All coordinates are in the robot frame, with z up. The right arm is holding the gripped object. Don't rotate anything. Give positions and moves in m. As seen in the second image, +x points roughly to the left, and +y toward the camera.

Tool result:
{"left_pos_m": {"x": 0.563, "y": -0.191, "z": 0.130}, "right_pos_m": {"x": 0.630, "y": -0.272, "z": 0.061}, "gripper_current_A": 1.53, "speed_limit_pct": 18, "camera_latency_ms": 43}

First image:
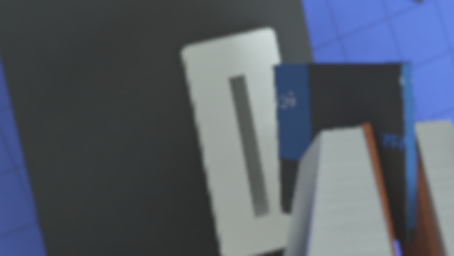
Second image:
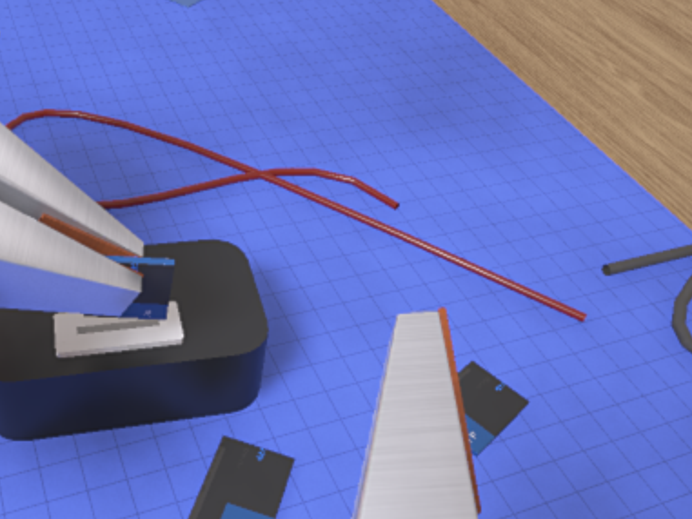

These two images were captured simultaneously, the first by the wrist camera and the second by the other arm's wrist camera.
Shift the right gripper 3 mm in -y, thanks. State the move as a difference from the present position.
{"x": 0.000, "y": -0.003, "z": 0.000}

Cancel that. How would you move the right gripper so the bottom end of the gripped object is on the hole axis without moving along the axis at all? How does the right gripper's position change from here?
{"x": 0.002, "y": -0.003, "z": 0.000}
